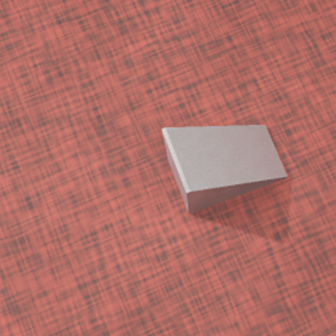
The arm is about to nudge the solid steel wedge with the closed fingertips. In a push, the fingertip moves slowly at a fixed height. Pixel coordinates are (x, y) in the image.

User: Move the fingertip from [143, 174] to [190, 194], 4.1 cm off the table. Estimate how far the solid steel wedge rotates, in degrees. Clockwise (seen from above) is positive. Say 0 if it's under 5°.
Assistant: -24
